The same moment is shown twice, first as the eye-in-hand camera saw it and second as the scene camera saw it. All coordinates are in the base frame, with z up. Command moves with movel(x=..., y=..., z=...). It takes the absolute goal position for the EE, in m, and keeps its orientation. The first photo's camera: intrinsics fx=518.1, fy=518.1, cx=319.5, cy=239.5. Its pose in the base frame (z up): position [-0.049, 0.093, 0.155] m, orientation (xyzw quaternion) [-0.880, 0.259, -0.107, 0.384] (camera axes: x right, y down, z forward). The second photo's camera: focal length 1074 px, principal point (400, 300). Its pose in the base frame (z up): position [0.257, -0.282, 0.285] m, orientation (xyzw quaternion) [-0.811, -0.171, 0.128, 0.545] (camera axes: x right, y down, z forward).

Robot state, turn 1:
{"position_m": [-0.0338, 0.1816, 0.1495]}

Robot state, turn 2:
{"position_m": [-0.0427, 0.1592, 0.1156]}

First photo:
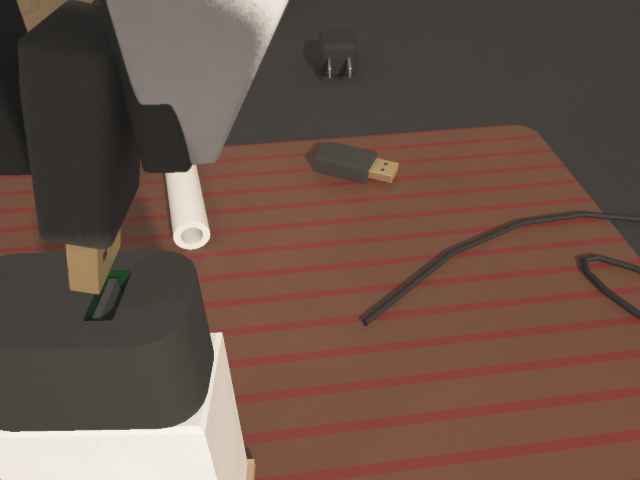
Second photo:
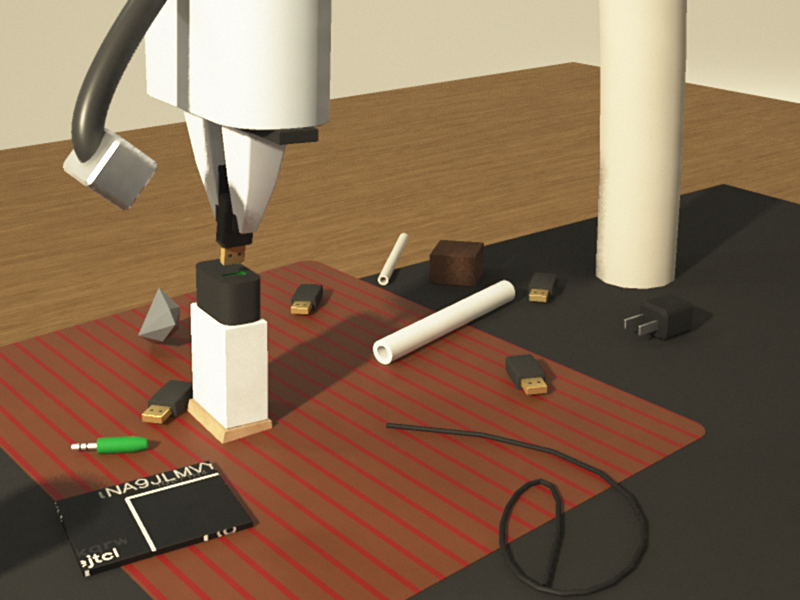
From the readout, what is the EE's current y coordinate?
0.1592 m

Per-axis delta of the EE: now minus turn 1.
[-0.0089, -0.0224, -0.0339]
